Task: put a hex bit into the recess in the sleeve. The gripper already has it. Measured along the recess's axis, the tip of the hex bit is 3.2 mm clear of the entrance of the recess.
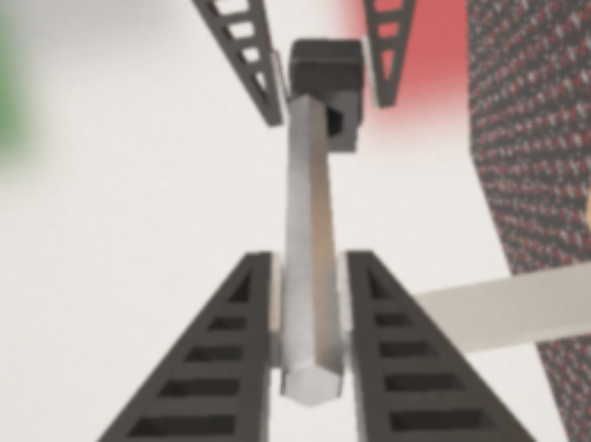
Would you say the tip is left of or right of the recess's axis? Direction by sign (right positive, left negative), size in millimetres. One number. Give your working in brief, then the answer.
Tip at (306,112), recess at (324,123)
Gap along the axis ≈ 3.2 mm
Pushed straight in, it lands at (306,105)
Its miss has a component of 19.1 px left
Scale that way ≈ 4.29 px/mm
Offset = 19.1 / 4.29 = 4.5 mm
Final answer: -4.5

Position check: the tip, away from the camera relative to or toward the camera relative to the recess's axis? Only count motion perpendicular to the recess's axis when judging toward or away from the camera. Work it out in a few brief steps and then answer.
Tip at (306,112), recess at (324,123)
Gap along the axis ≈ 3.2 mm
Pushed straight in, it lands at (306,105)
Its miss has a component of 16.7 px toward the camera
Scale that way ≈ 3.66 px/mm
Offset = 16.7 / 3.66 = 4.6 mm
Final answer: Toward

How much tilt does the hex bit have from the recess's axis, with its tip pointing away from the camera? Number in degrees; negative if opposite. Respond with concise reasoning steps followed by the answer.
If it were straight, the hex bit would be seen about 32° from end-on
It's seen about 24° from end-on
Its rear end leans 32 - 24 = 8° toward the camera, so its tip points away from the camera
Final answer: +8

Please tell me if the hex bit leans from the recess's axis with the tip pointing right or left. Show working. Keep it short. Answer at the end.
Tip at (306,112)
50 mm back along its center line: (308,236)
If it were straight, that would be at (290,266)
The difference has a component of 16.0 px right
At about 5.79 px/mm, that's 16.0 / 5.79 = 2.8 mm
Its rear end leans asin(2.8 / 50) = 3° that way, so its tip points left
Final answer: Left

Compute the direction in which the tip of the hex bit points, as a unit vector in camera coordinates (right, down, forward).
[-0.02, -0.56, 0.83]

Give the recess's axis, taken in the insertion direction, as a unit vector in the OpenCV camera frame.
[0.05, -0.66, 0.75]

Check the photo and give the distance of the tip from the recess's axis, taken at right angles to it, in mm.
6.4 mm

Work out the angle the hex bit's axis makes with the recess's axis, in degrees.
9 degrees
